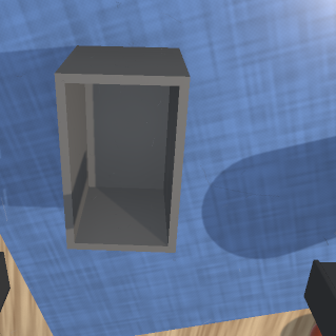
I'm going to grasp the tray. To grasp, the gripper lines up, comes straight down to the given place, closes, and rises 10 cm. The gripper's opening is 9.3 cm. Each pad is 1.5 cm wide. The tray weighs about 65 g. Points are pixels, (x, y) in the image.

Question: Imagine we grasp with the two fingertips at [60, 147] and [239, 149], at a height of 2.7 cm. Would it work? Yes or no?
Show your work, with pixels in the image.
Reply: Way in: clear.
The fingers overlap it by 2.7 cm from their tips.
Width at the pads: 5.4 cm
Once gripped, the pads press on it head-on.
Weight: about 65 g
Center of mass: [125, 142], 0.2 cm horizontally from the middle of where it's gripped
The pads can hold that.
Answer: Yes
